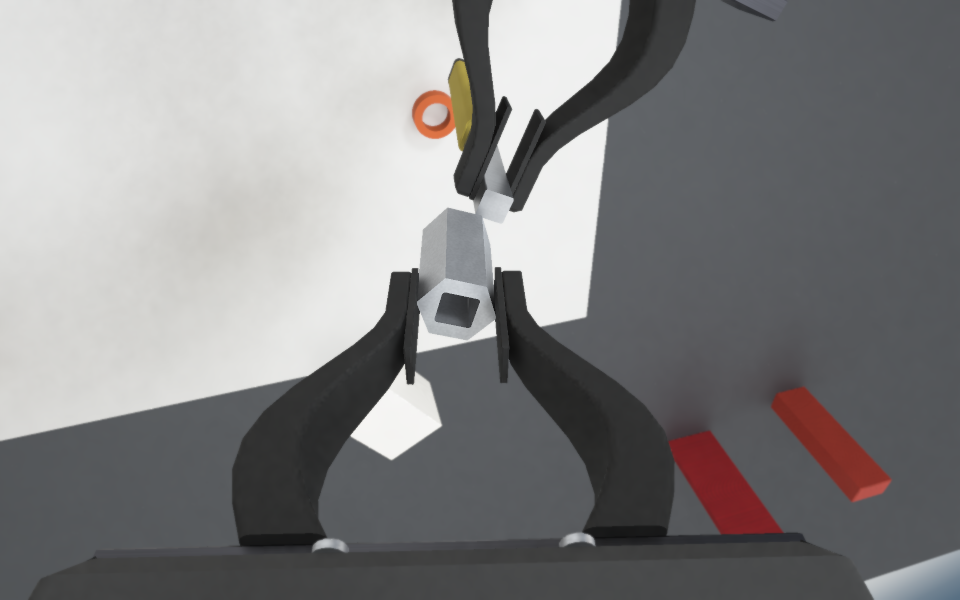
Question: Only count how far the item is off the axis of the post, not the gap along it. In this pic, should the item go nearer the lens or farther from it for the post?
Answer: Nearer
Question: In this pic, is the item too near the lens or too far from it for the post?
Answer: Too far
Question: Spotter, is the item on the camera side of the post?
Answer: No
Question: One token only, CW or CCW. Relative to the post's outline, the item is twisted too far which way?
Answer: CCW
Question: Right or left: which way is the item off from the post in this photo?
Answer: It's off to the left.
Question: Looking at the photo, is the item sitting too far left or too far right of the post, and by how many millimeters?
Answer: Too far left, 12.9 mm
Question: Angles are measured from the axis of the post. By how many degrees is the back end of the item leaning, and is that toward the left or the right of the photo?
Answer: 3.5°, toward the left.
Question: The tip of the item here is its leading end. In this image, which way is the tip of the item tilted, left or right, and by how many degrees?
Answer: Right, 3.5 degrees
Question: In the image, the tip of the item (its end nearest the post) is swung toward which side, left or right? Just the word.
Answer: right
